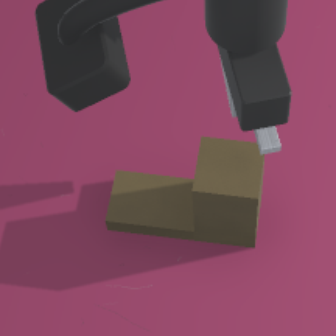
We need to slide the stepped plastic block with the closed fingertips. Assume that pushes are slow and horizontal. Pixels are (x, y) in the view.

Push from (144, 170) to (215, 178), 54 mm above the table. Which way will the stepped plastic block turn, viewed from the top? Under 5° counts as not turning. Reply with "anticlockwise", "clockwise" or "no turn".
no turn
